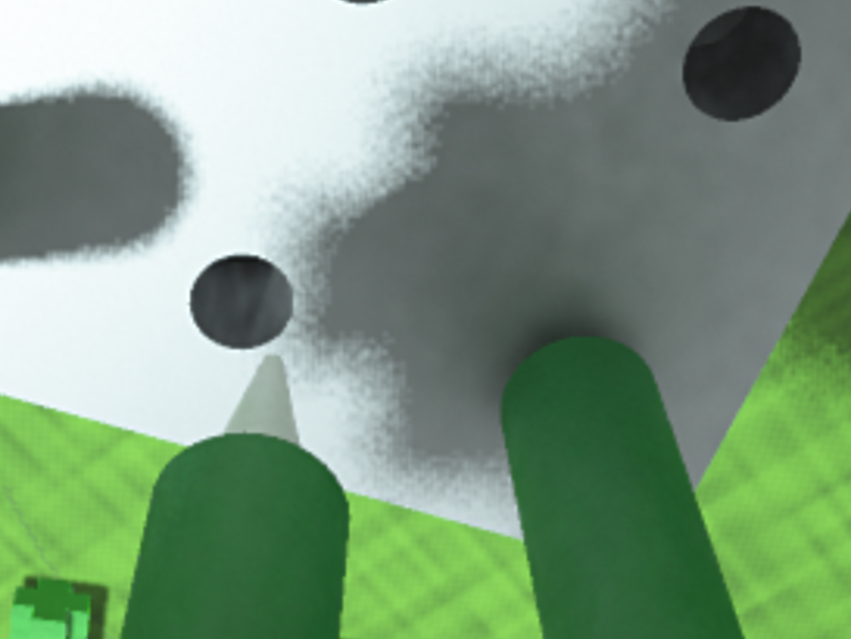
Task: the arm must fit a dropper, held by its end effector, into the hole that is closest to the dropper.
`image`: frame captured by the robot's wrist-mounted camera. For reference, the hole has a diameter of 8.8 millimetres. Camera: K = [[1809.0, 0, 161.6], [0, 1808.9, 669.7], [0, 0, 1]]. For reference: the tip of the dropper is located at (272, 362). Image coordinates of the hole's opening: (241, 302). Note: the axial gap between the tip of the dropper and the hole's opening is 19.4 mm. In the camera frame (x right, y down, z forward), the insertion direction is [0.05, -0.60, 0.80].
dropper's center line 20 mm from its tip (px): (247, 529)
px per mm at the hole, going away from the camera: 11.0
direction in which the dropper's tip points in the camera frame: [0.13, -0.67, 0.73]
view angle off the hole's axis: 25.7 degrees
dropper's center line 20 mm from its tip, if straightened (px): (271, 507)
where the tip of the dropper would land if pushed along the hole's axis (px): (273, 252)

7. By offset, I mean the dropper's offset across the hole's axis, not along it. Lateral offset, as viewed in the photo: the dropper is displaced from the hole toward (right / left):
Right

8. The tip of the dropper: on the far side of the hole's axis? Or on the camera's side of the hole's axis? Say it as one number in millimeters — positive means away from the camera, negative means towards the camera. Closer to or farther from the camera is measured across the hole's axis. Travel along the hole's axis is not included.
-4.5

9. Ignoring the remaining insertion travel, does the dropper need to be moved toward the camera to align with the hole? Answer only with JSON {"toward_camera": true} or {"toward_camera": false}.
{"toward_camera": false}

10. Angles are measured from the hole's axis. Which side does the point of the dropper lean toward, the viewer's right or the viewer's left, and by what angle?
The viewer's right, 4.4°

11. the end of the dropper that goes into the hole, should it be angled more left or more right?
left

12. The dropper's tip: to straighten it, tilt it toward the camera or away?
Away, by 5.3°.

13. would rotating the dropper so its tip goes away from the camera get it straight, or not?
yes
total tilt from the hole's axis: 6.9 degrees
